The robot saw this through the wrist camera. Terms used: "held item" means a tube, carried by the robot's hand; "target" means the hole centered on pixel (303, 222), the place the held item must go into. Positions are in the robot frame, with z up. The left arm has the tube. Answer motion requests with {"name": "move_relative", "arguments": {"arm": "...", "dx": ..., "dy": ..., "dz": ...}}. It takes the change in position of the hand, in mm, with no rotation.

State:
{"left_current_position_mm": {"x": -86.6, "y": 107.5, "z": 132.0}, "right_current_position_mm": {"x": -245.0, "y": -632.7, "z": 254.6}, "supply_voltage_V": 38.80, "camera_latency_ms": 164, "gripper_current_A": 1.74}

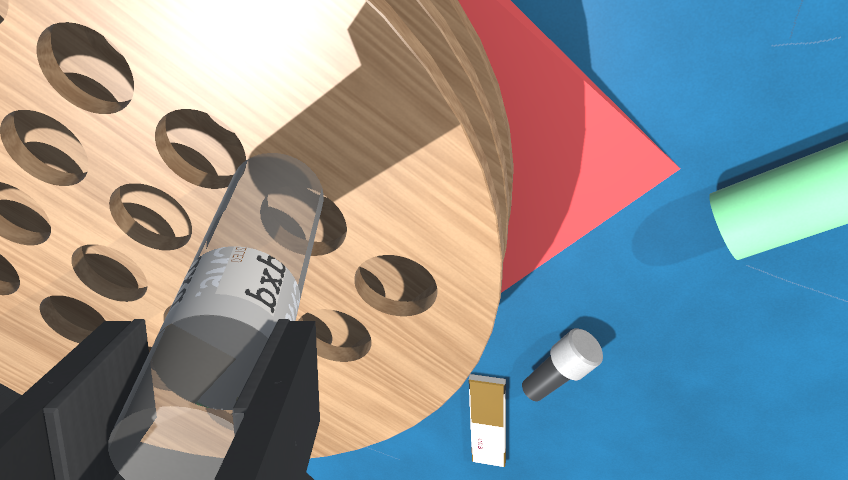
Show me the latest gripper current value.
1.74 A
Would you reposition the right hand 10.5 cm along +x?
{"name": "move_relative", "arguments": {"arm": "right", "dx": 105.0, "dy": 0.0, "dz": 0.0}}
